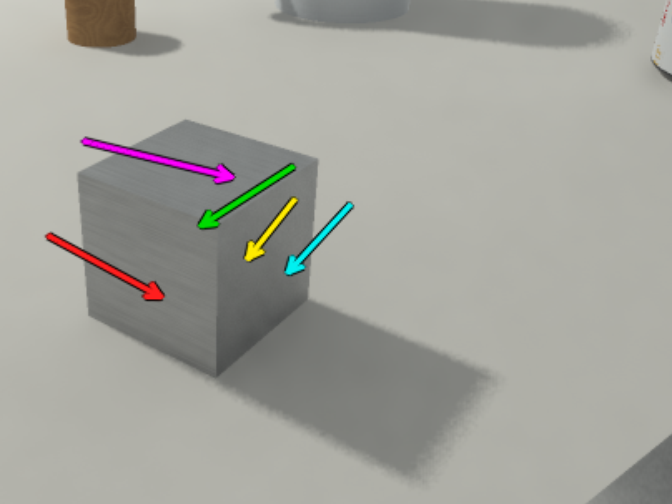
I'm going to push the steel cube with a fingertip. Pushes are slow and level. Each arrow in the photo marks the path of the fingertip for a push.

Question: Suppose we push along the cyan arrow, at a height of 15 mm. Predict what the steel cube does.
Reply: It slides, and turns clockwise by about 25° (seen from above).
